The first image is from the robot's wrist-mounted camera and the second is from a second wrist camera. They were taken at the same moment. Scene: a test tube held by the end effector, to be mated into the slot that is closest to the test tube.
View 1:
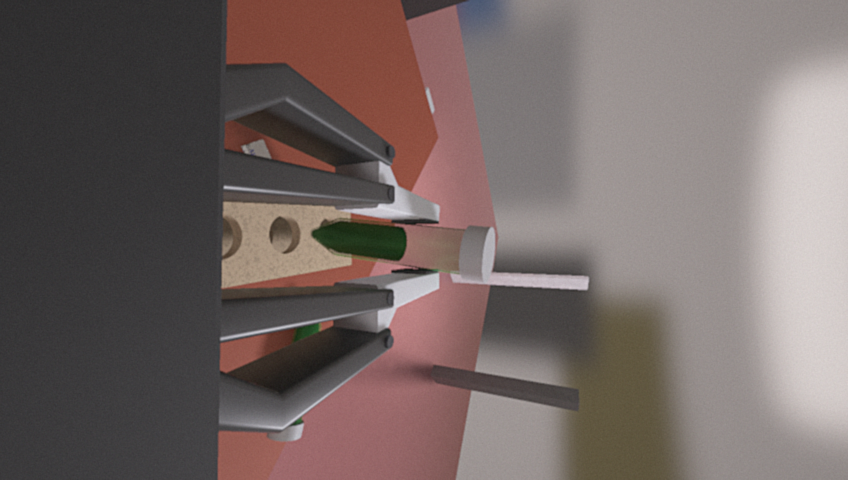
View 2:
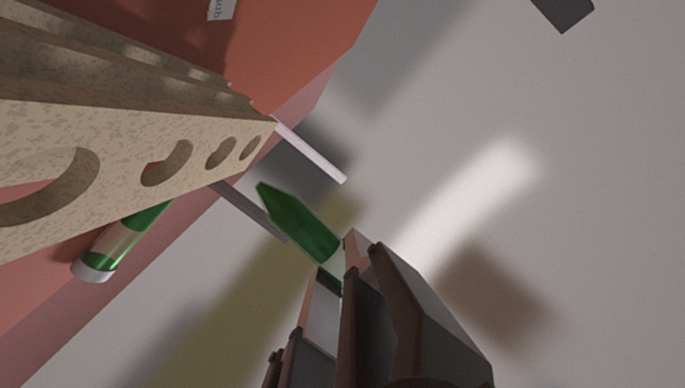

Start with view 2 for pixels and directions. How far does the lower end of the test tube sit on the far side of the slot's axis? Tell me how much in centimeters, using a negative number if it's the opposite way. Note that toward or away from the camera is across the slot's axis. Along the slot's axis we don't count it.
-0.40
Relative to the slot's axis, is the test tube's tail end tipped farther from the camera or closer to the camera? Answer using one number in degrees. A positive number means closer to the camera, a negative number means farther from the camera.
-2.5
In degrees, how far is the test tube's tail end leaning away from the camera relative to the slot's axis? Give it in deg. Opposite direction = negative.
2.5
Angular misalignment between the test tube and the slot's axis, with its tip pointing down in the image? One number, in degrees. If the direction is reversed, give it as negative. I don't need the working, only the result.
-5.7
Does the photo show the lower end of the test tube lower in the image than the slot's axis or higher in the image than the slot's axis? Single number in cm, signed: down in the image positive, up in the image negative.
0.12
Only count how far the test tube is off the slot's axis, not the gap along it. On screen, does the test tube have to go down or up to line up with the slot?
Up
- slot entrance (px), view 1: (285, 234)
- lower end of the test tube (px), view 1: (313, 233)
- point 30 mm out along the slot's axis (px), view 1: (321, 233)
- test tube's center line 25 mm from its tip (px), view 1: (346, 237)
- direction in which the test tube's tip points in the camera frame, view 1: [-0.91, -0.10, 0.39]
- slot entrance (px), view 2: (221, 153)
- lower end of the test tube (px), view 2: (257, 183)
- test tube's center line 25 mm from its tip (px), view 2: (288, 213)
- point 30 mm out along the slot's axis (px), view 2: (263, 185)
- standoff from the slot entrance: 2.74 cm
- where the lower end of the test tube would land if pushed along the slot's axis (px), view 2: (218, 153)
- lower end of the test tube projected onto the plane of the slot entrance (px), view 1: (280, 233)
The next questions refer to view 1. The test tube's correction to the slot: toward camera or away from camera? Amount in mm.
Away from camera, 4.1 mm.
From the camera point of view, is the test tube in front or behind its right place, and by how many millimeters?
In front, 4.1 mm
